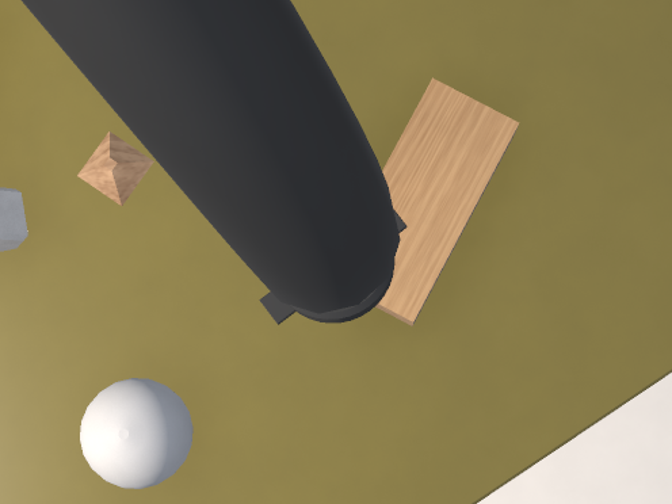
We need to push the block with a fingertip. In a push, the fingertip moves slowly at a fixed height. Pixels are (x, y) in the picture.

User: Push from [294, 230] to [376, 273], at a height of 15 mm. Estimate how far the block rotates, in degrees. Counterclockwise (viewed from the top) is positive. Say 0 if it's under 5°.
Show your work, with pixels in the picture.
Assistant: In the picture, it goes mostly right.
The center of mass is at [422, 203].
The push's line passes below the center of mass.
Pushing right, below the center of mass, turns it counterclockwise.
Answer: 19
